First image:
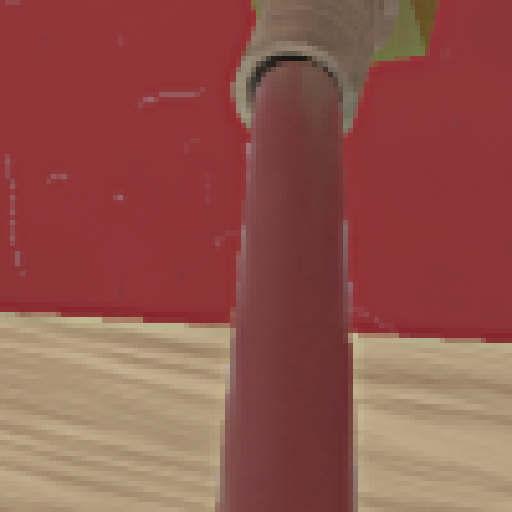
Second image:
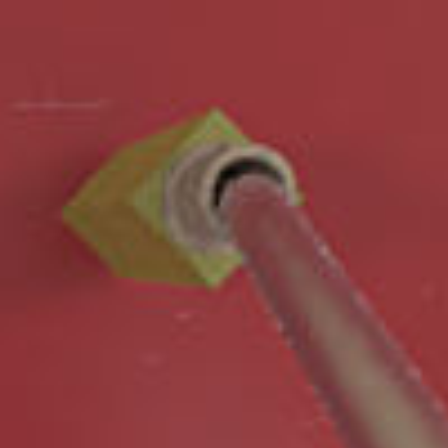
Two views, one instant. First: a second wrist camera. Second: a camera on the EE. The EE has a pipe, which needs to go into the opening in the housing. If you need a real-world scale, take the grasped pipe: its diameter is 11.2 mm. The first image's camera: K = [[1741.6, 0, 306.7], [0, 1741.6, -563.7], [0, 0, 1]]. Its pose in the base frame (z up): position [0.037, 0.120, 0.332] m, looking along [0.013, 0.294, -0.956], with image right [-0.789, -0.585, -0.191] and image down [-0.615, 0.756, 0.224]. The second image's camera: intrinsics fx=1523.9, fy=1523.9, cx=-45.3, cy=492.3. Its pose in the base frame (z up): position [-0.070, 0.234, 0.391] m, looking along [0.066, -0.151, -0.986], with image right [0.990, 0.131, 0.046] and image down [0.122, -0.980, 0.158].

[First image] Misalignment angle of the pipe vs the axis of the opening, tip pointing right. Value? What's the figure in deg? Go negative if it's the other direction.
-6.2

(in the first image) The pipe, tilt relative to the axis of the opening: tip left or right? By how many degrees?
6.2° left

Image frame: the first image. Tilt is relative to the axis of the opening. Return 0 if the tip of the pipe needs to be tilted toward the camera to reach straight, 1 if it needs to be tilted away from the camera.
0

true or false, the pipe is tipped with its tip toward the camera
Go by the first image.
false

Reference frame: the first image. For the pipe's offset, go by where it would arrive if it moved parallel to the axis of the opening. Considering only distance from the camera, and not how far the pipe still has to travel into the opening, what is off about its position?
It is too close to the camera

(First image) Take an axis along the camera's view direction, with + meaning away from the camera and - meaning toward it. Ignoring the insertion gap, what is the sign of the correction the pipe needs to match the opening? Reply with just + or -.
+

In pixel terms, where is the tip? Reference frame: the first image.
[297, 104]

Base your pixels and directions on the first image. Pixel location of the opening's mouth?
[294, 98]

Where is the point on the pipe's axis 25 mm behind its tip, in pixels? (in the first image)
[295, 188]

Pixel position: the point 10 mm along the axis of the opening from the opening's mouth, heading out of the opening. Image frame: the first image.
[278, 145]

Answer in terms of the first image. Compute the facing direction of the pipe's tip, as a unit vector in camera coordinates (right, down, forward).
[0.00, 0.01, 1.00]

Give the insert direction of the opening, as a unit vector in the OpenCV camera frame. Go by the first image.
[0.19, -0.22, 0.96]

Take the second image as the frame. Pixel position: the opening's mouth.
[248, 194]

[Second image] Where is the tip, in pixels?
[252, 207]

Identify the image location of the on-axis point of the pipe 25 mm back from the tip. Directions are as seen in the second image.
[282, 253]

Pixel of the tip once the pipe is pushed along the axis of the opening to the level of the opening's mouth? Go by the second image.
[246, 207]

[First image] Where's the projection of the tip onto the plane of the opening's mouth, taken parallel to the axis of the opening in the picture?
[303, 86]

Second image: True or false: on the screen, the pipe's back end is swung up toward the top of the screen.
False
